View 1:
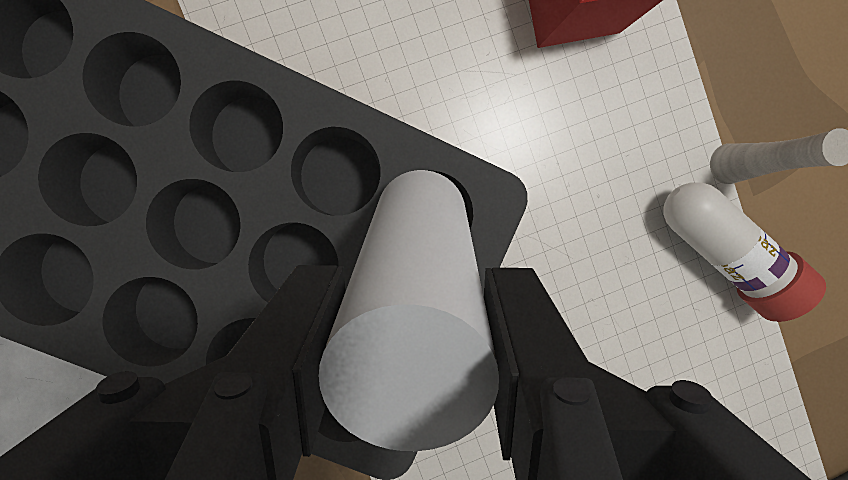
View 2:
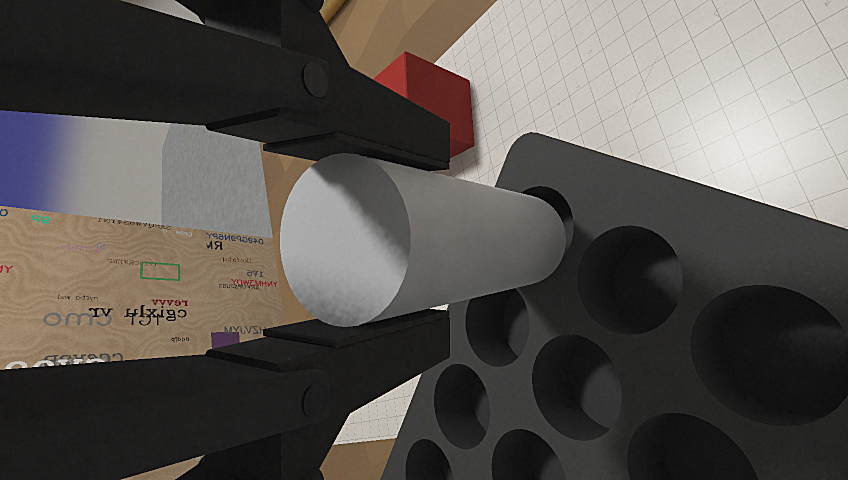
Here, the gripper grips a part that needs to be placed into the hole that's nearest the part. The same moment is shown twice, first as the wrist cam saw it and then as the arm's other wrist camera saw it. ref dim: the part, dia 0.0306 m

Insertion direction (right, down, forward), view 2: [0.78, 0.11, 0.62]
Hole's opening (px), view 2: (534, 230)
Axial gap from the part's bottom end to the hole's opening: 7 mm
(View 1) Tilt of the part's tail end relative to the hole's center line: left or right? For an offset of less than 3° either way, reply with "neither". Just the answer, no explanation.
Left
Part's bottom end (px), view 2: (520, 239)
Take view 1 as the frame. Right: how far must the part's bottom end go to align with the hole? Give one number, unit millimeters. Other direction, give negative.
4
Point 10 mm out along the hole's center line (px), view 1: (433, 213)
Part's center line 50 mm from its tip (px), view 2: (448, 239)
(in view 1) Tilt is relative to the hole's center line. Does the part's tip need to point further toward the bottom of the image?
Yes
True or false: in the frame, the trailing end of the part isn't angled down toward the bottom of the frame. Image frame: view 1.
False
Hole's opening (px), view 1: (430, 214)
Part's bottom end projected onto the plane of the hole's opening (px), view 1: (419, 213)
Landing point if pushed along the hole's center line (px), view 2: (532, 242)
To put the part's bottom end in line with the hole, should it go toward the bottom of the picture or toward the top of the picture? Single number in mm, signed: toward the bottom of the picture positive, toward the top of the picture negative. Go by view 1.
0
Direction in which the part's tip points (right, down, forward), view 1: [0.02, -0.37, 0.93]
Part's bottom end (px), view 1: (421, 213)
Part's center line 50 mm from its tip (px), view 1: (416, 277)
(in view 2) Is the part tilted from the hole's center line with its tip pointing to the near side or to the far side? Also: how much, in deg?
Far side, 20°
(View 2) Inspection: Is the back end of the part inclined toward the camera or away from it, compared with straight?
The back end is inclined 20° toward the camera.
